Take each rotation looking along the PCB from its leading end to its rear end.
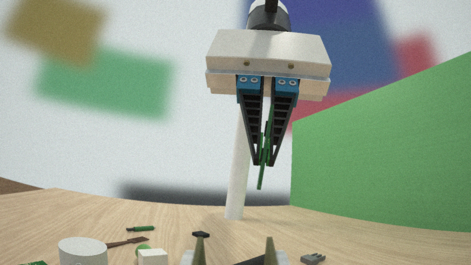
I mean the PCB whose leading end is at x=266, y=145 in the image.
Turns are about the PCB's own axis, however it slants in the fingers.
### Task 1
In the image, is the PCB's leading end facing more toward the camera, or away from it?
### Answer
toward
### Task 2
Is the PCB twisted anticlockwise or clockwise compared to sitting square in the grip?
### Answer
clockwise
